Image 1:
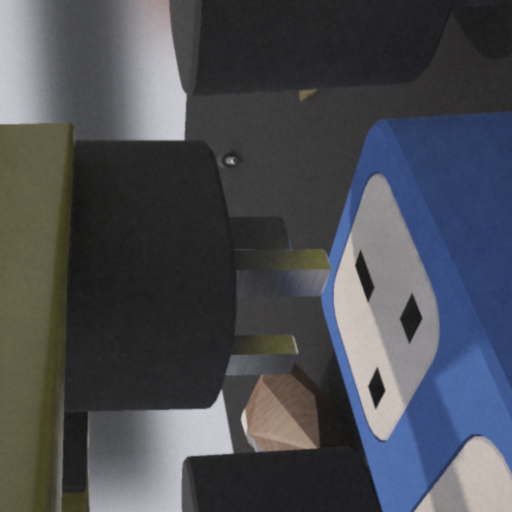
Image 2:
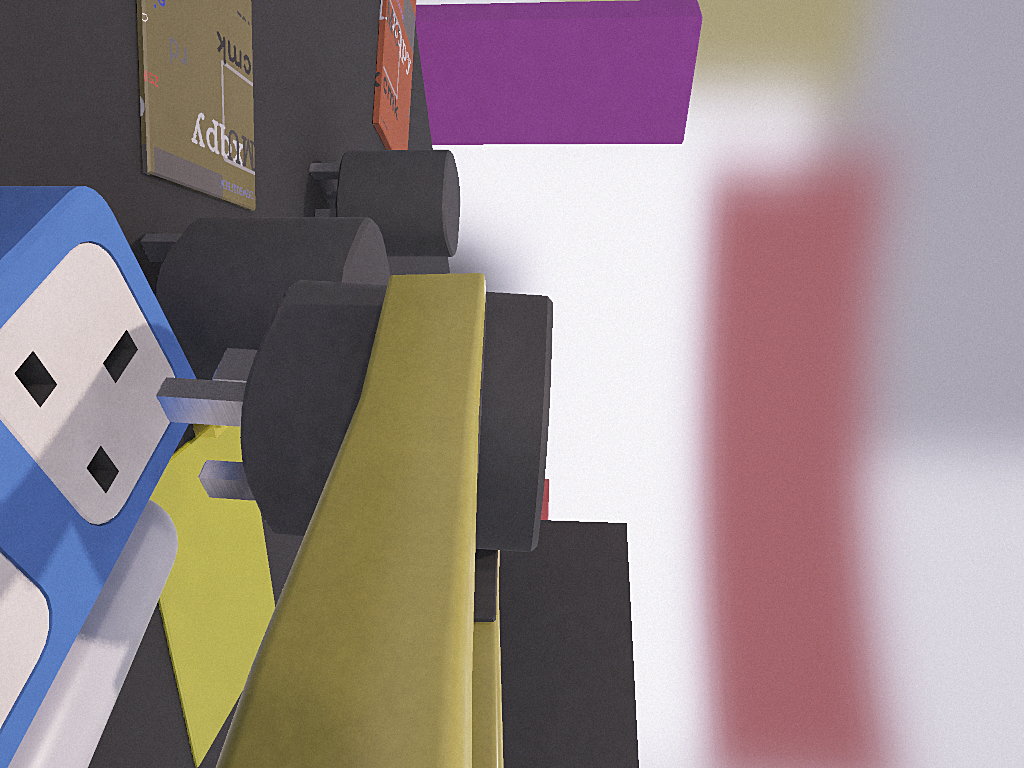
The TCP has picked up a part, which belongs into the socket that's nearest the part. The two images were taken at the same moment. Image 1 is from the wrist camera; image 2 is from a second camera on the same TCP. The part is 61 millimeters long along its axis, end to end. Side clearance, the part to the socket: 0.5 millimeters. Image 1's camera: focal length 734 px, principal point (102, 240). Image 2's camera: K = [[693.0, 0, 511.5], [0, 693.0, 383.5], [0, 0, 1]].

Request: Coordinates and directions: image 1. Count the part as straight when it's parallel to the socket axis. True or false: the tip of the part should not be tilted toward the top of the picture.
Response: False
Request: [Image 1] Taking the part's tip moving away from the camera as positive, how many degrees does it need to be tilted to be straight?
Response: -3°
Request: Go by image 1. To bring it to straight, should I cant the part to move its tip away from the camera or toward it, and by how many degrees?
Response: Tip toward the camera, 3°
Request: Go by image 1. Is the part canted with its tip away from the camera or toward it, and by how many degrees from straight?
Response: Tip away from the camera, 3°
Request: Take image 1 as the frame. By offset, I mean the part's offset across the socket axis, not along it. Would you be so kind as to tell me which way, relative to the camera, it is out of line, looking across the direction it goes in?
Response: Toward the camera
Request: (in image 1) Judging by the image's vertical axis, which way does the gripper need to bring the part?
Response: Down
